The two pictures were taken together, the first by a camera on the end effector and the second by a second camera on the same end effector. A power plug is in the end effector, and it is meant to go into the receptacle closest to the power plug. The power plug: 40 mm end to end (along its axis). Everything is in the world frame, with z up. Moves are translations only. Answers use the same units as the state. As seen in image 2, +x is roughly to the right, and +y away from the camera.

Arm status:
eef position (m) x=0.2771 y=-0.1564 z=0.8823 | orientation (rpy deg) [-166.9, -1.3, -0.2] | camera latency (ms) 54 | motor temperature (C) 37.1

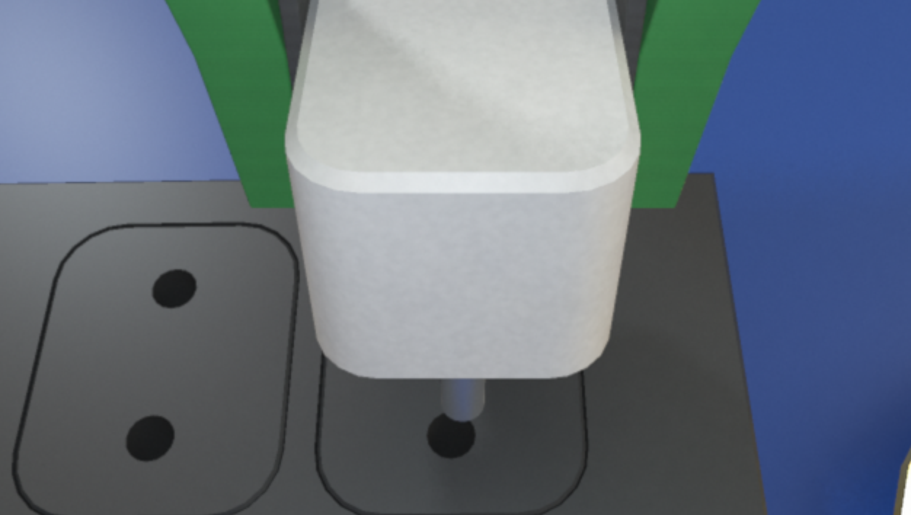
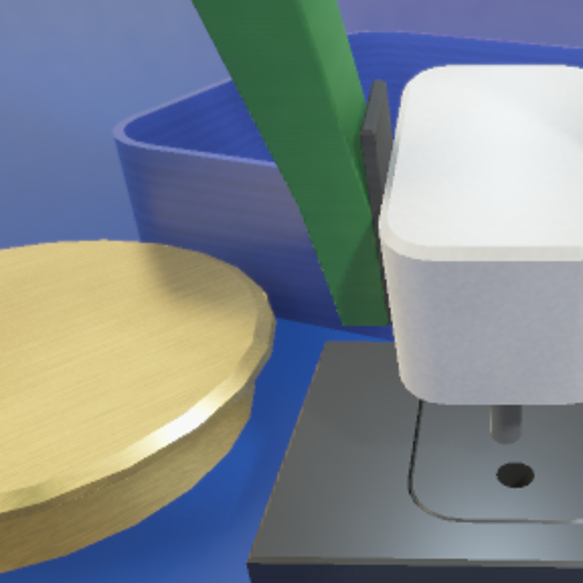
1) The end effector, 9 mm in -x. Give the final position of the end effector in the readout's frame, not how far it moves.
x=0.2681 y=-0.1564 z=0.8823
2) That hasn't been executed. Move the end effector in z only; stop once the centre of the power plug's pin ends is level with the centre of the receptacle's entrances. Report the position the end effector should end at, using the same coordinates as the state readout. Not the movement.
x=0.2771 y=-0.1564 z=0.8737
